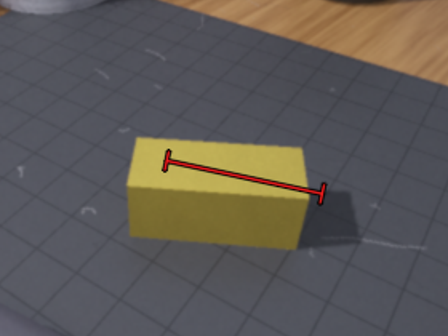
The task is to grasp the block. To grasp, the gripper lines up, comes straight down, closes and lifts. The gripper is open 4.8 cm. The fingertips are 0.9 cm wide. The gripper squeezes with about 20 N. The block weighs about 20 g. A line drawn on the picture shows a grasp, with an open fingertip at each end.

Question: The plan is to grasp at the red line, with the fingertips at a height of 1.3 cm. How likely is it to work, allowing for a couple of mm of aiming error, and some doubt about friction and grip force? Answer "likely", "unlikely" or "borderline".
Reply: unlikely
